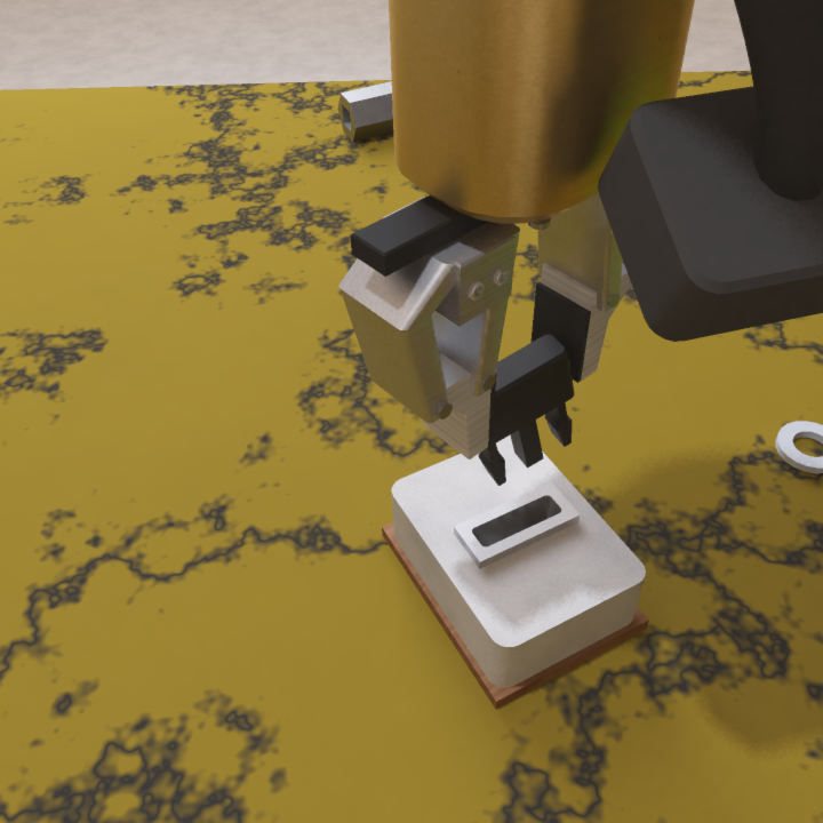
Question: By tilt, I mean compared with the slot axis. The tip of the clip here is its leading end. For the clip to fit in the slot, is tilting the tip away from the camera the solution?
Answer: No
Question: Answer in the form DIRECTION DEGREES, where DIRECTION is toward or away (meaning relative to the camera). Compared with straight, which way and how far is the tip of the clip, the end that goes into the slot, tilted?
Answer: away 9
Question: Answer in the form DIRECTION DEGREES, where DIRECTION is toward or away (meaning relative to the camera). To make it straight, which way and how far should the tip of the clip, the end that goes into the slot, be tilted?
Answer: toward 9
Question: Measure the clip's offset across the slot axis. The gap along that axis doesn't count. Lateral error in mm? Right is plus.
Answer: 1.8 mm
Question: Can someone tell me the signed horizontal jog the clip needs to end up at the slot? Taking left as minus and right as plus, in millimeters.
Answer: -1.8 mm
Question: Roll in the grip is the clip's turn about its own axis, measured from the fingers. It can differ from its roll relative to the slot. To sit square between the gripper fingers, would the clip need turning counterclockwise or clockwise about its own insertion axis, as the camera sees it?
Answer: Counterclockwise
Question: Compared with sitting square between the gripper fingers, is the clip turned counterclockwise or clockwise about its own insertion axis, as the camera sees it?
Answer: Clockwise
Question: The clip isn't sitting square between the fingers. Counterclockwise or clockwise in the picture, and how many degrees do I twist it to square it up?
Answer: Counterclockwise, 15°
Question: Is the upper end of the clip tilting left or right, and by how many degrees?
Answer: Left, 11 degrees
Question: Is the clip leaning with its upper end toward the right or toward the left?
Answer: Its upper end is leaning toward the left.
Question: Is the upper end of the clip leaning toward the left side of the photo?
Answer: Yes
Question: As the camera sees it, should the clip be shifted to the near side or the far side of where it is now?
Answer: the near side
